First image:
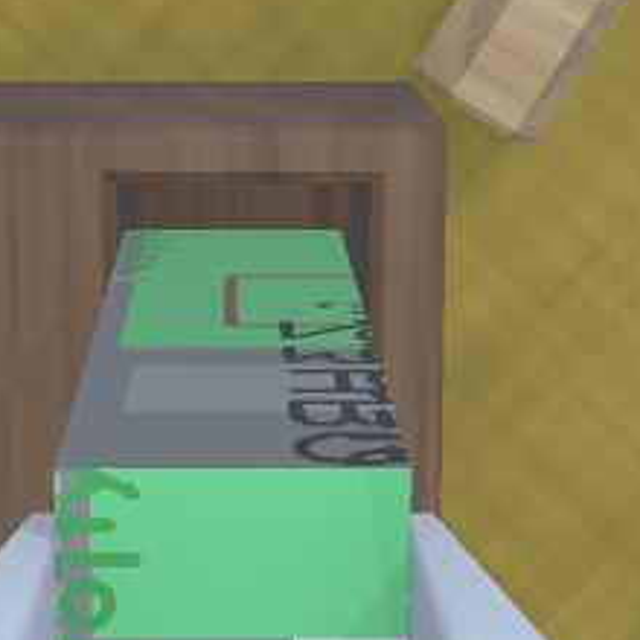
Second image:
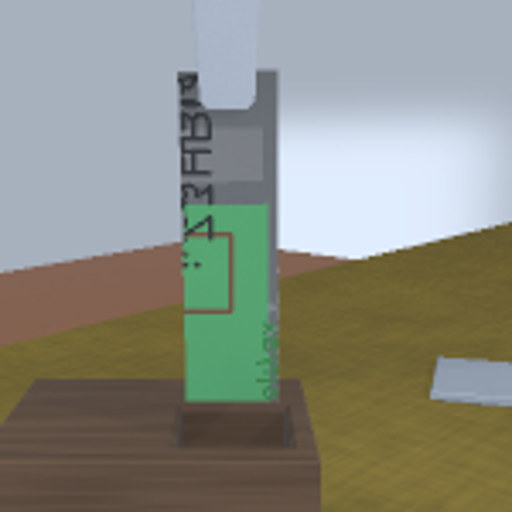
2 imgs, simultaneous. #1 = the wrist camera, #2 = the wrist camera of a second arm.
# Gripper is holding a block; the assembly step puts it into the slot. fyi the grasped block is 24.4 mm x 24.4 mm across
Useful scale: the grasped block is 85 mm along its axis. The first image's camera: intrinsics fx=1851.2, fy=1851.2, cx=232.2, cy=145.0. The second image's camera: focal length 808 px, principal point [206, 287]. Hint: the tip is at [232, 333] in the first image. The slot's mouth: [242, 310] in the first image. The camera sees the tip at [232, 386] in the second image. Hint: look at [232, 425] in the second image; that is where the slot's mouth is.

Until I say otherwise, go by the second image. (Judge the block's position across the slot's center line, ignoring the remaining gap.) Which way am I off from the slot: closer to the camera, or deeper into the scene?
Deeper into the scene.
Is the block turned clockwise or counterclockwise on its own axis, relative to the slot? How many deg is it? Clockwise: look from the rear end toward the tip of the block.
0°
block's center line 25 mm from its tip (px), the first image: [232, 394]
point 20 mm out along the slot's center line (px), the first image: [242, 352]
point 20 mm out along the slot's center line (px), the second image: [232, 357]
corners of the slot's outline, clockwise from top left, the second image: [182, 405], [284, 405], [290, 447], [174, 447]
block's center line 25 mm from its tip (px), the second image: [231, 300]
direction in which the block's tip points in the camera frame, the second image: [0.02, 0.98, 0.22]
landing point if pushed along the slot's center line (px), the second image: [232, 423]
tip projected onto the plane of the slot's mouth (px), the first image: [233, 310]
